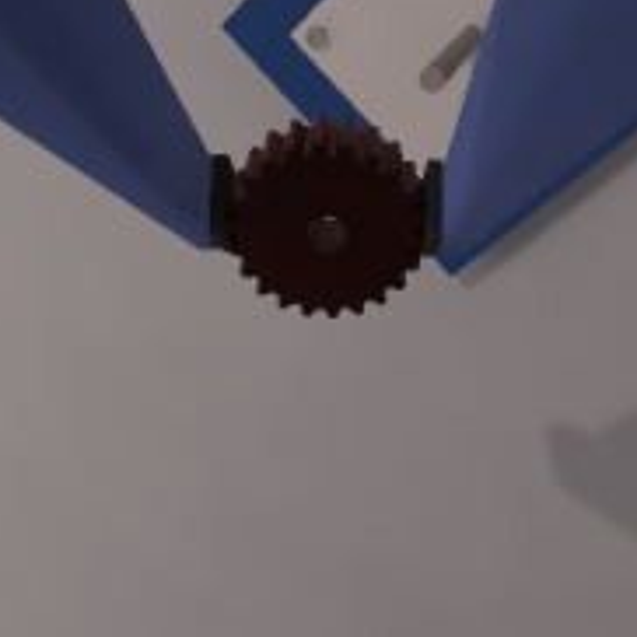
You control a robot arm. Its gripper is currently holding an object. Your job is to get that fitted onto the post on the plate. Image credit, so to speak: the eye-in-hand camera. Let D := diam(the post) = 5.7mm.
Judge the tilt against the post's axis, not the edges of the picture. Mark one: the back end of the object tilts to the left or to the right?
right
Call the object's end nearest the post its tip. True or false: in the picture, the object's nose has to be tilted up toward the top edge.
False
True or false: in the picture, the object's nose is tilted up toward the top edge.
True
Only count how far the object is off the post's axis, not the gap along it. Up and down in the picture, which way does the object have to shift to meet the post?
Up
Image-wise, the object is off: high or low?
Low
